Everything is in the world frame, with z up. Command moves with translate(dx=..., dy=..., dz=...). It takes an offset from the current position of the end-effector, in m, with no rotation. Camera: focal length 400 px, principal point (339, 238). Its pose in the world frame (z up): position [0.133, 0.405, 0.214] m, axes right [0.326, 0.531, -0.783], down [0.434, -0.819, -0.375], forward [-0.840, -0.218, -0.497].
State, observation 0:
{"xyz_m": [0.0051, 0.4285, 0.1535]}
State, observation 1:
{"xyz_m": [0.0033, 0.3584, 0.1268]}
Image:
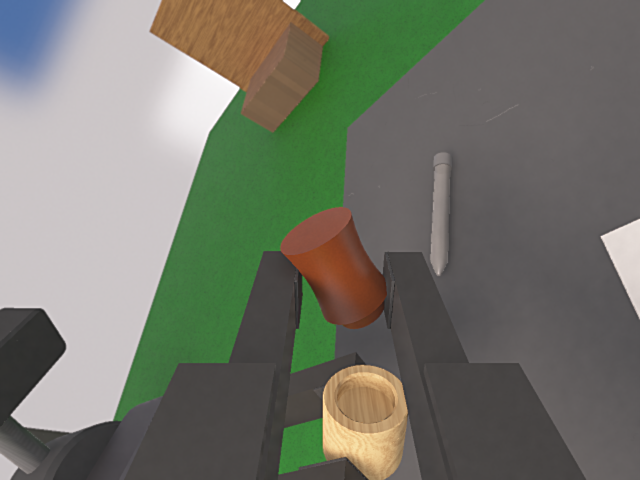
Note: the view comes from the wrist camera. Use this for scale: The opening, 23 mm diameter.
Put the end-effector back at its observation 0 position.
translate(dx=0.0018, dy=0.0701, dz=0.0267)
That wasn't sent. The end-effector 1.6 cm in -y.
translate(dx=0.0000, dy=-0.0160, dz=0.0000)
